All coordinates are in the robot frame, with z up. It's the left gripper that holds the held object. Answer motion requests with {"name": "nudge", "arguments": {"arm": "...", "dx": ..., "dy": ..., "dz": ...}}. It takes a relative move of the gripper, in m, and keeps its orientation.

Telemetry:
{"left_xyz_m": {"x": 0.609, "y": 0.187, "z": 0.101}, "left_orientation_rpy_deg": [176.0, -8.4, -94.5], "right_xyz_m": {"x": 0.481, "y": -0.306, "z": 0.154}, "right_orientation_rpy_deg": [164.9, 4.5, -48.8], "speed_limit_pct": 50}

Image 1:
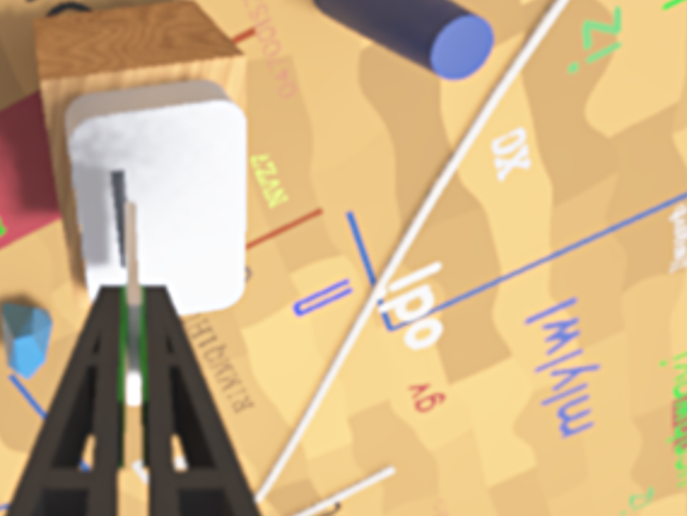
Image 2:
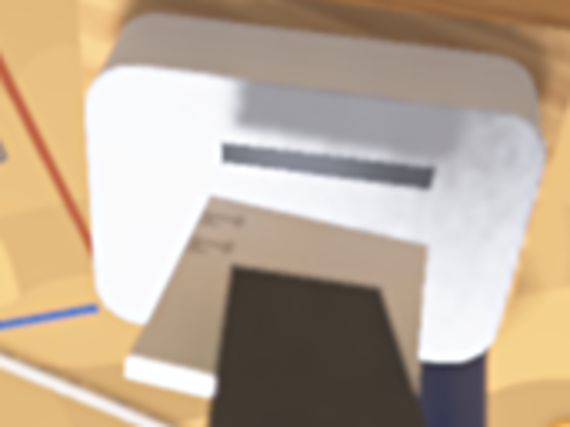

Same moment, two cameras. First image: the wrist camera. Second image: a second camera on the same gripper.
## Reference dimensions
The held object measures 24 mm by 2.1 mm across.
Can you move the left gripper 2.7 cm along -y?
{"name": "nudge", "arguments": {"arm": "left", "dx": 0.000, "dy": -0.027, "dz": 0.000}}
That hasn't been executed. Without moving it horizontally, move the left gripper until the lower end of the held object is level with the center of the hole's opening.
{"name": "nudge", "arguments": {"arm": "left", "dx": 0.000, "dy": 0.000, "dz": -0.012}}
